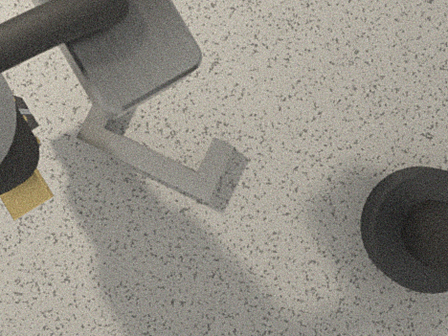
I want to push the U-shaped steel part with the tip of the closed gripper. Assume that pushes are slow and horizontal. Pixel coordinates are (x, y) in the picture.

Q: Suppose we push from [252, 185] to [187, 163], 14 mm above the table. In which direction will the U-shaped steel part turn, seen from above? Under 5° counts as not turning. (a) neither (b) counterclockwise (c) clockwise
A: a
